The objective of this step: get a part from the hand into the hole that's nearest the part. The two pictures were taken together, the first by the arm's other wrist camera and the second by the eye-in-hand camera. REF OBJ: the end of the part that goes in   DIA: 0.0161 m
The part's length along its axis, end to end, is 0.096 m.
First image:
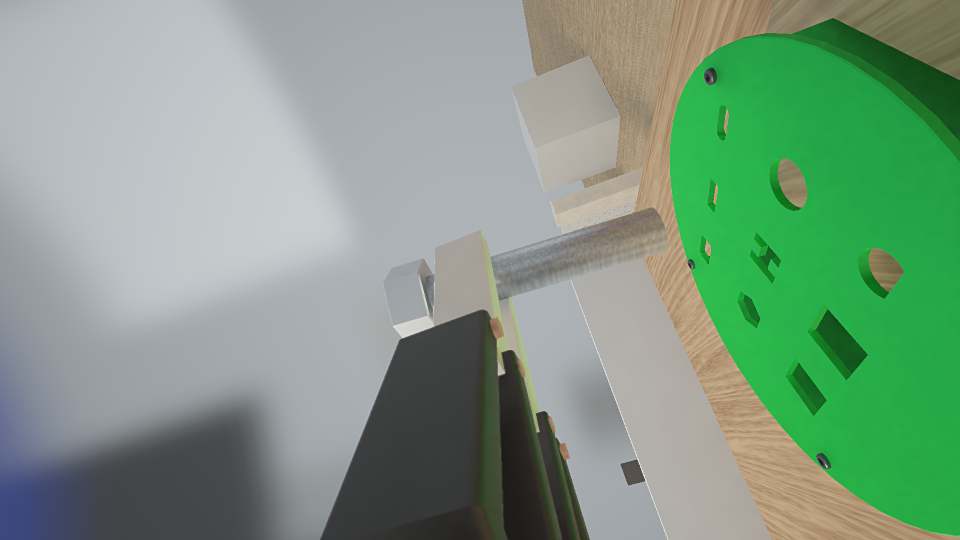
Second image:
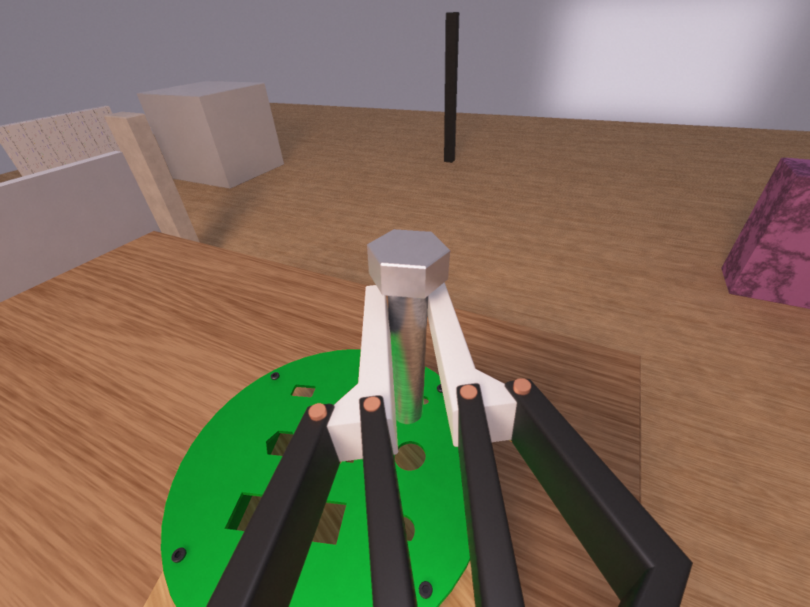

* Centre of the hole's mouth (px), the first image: (787, 184)
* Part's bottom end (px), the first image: (657, 229)
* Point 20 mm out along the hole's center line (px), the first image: (726, 205)
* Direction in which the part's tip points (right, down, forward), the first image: [0.95, -0.29, -0.10]
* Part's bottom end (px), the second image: (407, 410)
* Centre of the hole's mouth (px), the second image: (410, 455)
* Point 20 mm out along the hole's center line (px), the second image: (408, 435)
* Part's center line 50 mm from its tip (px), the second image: (407, 339)
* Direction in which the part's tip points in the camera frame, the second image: [-0.01, 0.80, 0.60]
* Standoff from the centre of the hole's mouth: 44 mm
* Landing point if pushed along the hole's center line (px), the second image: (410, 456)
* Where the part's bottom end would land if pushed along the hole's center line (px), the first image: (789, 184)
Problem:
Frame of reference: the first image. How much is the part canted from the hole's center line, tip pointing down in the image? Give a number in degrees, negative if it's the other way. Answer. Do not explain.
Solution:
2.1
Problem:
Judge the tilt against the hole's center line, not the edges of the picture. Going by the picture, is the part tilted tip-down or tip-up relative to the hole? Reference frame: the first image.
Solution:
tip-down
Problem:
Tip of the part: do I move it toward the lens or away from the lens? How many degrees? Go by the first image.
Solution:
Toward the lens, 1.9°
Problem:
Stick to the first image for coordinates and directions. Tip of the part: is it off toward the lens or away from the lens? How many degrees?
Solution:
Away from the lens, 1.9°
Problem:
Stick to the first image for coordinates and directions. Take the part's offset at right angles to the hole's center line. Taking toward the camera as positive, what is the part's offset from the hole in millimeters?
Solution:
1 mm
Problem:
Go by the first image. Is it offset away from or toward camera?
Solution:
Toward
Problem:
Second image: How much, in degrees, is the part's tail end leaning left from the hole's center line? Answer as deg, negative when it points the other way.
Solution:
-2.8
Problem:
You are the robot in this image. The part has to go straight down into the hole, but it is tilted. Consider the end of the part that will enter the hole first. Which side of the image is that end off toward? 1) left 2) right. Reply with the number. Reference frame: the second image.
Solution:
1
